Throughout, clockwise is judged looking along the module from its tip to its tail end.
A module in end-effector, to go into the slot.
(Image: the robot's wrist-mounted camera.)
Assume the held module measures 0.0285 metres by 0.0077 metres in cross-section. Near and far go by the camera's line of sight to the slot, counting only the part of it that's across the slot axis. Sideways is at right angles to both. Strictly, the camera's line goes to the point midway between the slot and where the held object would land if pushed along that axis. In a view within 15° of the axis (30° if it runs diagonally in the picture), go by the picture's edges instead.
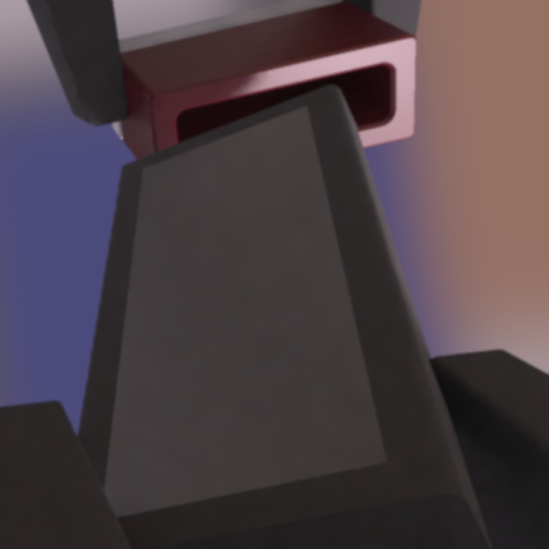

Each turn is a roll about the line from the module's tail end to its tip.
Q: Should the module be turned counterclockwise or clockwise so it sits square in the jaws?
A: Counterclockwise
